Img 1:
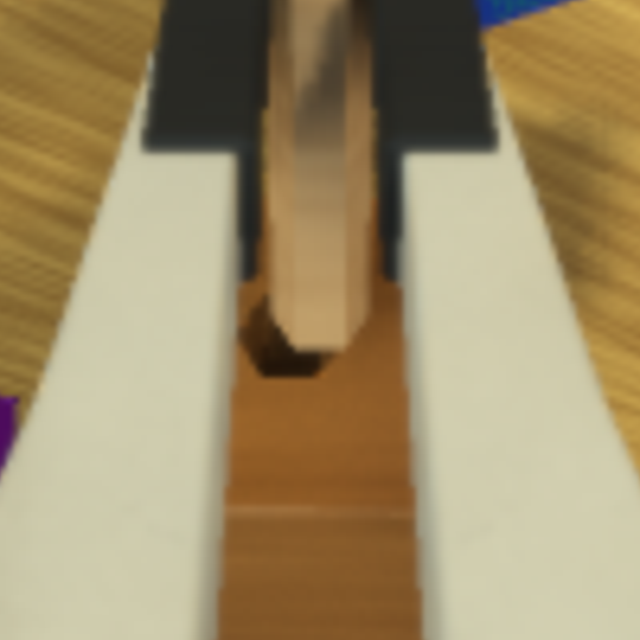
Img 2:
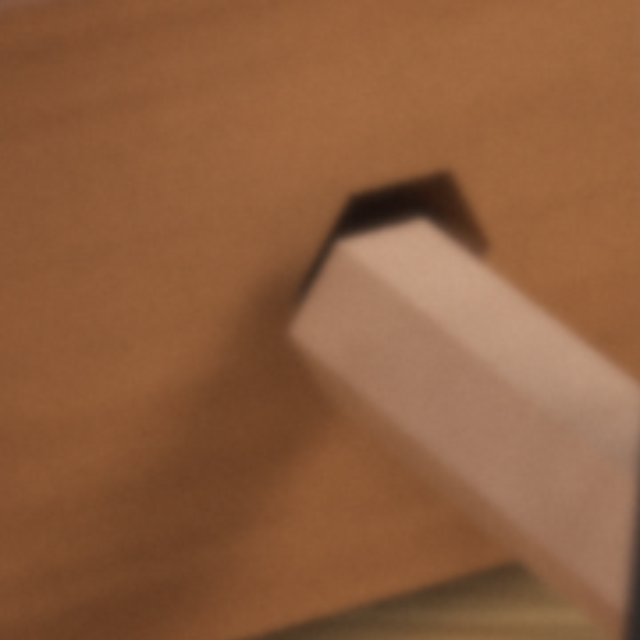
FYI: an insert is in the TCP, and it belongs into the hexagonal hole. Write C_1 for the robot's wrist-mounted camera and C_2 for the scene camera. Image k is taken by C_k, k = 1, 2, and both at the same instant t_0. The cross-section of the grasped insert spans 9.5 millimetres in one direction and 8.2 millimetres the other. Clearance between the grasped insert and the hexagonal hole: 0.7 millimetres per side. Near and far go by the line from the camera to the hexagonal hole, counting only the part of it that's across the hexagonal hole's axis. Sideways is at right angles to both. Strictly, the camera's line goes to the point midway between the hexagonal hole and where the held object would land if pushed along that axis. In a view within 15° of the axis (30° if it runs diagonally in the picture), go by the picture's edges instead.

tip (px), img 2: (373, 306)
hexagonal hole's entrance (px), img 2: (393, 274)

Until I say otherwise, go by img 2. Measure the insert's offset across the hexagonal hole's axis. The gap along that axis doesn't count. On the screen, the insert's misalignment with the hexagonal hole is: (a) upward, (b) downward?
(b) downward

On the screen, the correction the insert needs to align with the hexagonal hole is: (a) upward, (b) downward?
(a) upward
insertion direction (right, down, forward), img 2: [-0.48, -0.41, 0.77]
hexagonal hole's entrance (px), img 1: (291, 333)

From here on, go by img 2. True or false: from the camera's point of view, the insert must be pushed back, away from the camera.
True

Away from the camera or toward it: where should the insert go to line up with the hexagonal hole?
Away from it
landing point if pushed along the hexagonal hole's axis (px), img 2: (342, 282)
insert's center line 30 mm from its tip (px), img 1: (319, 71)
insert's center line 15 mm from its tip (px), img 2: (561, 458)
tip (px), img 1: (319, 316)
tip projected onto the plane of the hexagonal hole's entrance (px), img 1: (320, 336)

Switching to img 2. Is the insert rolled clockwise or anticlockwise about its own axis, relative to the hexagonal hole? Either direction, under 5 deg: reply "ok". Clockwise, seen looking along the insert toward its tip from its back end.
ok
